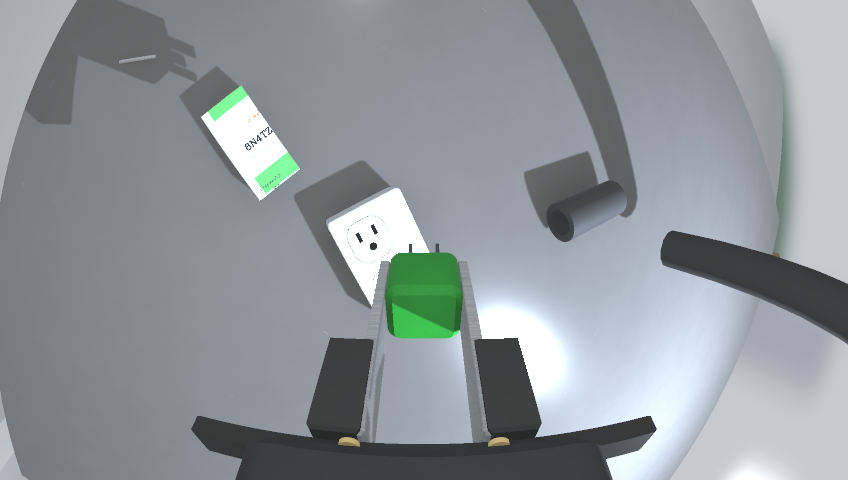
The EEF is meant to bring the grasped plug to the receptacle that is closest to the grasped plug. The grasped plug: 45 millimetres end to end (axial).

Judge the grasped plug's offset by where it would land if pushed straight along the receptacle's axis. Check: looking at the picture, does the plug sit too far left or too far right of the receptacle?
Too far right
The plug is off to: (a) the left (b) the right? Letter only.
b
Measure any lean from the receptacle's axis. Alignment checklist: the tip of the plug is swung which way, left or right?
right
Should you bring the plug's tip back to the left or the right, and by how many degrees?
The left, 19°
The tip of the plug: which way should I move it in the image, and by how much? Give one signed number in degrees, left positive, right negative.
19°
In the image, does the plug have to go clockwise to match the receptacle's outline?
No.
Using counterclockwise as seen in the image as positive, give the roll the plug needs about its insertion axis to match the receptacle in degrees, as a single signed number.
22
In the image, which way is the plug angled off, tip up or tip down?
Tip up
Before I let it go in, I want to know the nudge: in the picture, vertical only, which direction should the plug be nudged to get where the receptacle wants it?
Down
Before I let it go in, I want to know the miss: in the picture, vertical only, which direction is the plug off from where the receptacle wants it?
Up
